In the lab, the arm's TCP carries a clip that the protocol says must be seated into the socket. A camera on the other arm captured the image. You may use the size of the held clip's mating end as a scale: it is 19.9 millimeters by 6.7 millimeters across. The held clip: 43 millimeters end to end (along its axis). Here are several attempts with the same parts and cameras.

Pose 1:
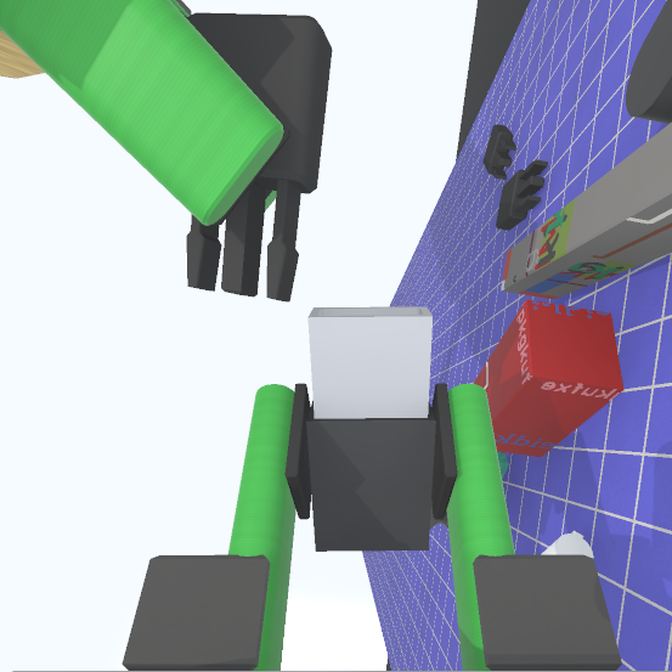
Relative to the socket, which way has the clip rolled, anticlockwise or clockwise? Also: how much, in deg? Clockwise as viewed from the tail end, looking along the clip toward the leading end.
Clockwise, 14°
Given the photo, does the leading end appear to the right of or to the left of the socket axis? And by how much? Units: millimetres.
Left, 24.7 mm
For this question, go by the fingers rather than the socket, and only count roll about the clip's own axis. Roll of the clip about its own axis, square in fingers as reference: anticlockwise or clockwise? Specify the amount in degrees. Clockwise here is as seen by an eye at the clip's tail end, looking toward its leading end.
Clockwise, 13°
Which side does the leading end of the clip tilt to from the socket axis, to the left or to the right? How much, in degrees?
Left, 10°
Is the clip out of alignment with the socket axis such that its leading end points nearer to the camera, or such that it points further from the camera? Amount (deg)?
Nearer, 11°
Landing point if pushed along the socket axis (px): (242, 314)
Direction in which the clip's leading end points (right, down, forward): [-0.14, 0.96, 0.22]
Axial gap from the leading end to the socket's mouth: 3.8 mm

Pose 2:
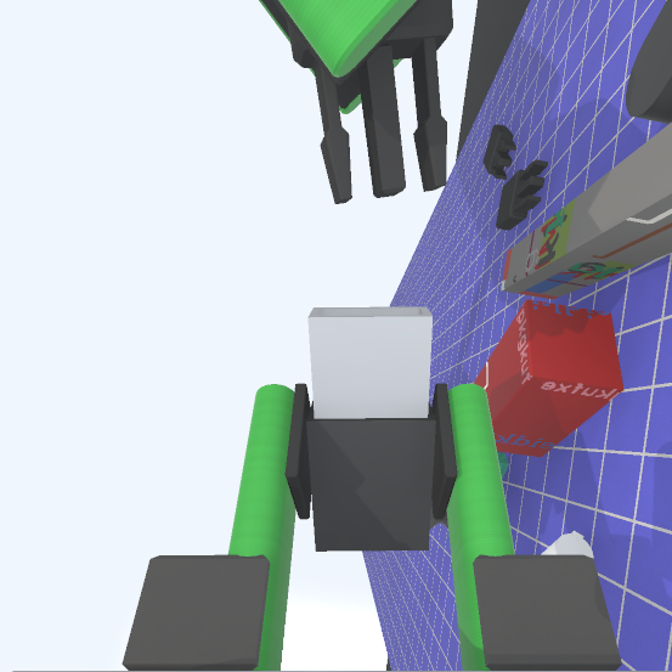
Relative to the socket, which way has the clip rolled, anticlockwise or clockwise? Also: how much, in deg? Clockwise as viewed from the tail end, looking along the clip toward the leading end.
Anticlockwise, 12°
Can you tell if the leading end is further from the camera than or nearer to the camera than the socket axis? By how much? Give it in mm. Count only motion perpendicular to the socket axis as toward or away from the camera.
Nearer, 5.3 mm
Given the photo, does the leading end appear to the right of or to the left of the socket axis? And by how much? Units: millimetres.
Right, 3.5 mm
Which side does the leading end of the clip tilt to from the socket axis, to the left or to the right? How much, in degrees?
Right, 8°
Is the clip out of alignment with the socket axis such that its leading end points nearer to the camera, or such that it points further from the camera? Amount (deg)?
Nearer, 4°
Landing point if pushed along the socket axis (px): (388, 317)
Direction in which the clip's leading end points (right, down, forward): [0.14, 0.92, 0.37]
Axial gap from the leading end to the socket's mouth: 20.2 mm

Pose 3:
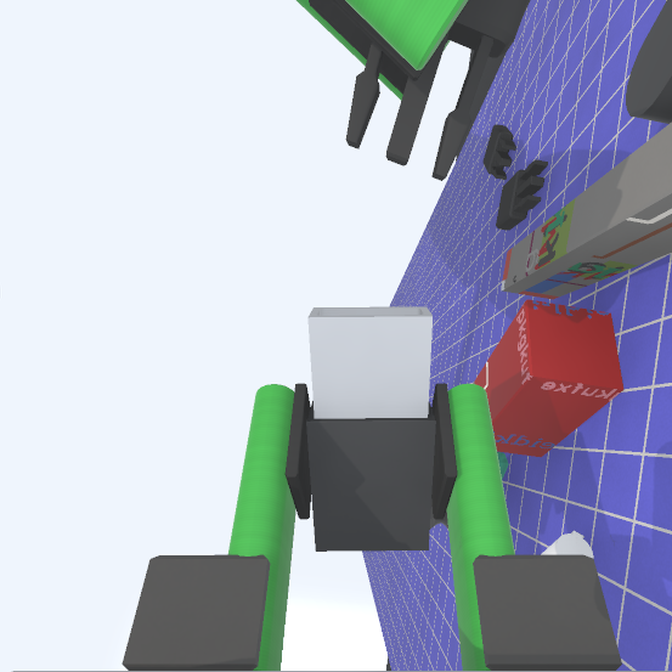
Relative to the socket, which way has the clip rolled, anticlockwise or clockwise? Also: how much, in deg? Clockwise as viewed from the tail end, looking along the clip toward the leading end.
Clockwise, 2°
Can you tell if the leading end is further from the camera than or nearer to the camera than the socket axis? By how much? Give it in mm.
Further, 0.9 mm
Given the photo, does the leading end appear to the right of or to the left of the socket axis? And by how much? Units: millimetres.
Right, 4.7 mm
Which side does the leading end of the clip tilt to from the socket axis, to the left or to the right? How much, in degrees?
Left, 19°
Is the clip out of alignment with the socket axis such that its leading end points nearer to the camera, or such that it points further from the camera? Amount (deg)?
Nearer, 1°
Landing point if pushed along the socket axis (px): (393, 310)
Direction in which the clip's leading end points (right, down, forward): [-0.31, 0.86, 0.40]
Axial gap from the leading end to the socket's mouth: 25.6 mm
